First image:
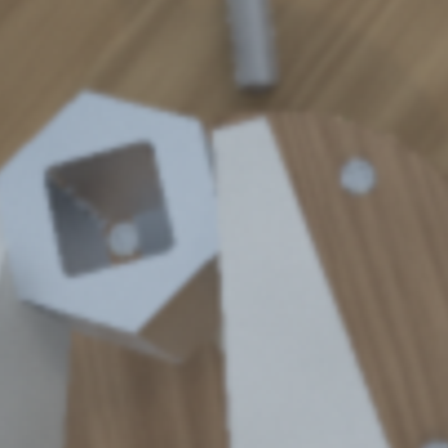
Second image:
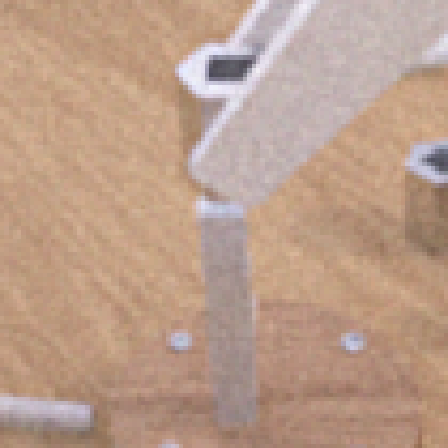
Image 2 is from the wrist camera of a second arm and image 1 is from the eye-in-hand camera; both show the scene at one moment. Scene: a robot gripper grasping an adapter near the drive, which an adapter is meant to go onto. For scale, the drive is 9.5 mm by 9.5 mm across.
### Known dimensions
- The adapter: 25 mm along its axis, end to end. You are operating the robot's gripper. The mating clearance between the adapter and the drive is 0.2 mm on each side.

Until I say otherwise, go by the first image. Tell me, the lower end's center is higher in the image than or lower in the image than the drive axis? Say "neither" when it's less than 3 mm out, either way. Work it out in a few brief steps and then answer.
Lower end at [159, 258], drive at [181, 234]
Gap along the axis ≈ 7.5 mm
Pushed straight on, it lands at [171, 271]
Its miss has a component of 36.6 px down in the image
Scale that way ≈ 9.48 px/mm
Offset = 36.6 / 9.48 = 3.9 mm
Answer: Lower
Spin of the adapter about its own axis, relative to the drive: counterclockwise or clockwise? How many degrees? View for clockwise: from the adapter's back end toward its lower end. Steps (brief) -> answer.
Across its lower end, its midline runs from [72, 282] to [247, 235]
Matched to the drive, that would run from [72, 282] to [247, 235]
So it's rolled about 0°
Answer: 0 degrees
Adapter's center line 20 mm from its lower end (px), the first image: [119, 219]
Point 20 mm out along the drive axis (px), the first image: [148, 194]
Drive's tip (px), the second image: [222, 200]
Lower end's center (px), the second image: [238, 175]
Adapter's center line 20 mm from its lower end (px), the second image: [232, 91]
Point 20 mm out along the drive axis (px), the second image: [217, 118]
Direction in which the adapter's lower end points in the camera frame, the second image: [0.10, 0.84, 0.53]
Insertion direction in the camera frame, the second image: [0.10, 0.85, 0.52]
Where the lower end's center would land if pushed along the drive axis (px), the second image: [239, 206]
